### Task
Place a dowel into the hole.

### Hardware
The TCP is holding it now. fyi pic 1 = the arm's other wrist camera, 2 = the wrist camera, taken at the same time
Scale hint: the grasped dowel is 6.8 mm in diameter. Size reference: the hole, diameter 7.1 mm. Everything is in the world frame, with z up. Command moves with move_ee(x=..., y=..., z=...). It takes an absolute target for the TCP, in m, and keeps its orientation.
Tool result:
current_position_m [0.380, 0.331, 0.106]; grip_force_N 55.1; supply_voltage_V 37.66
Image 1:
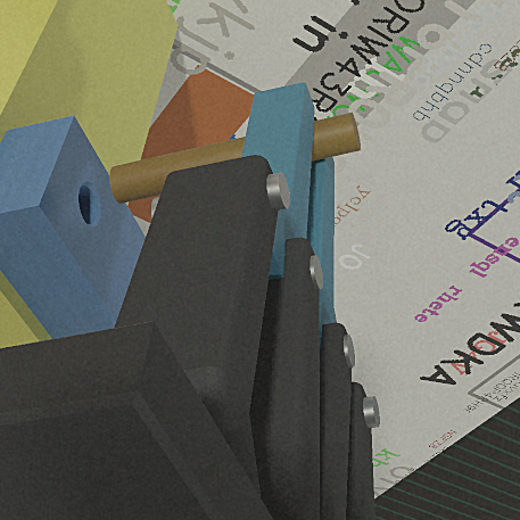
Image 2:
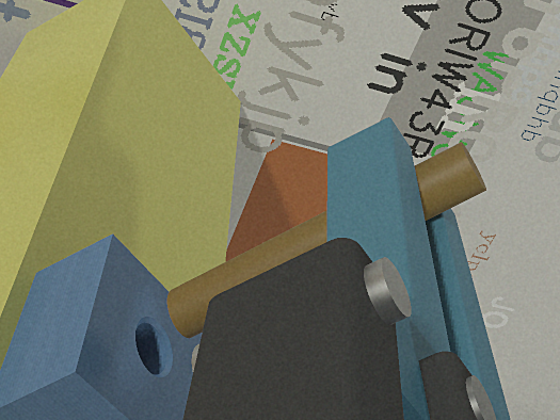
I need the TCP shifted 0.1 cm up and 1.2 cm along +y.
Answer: move_ee(x=0.380, y=0.343, z=0.107)
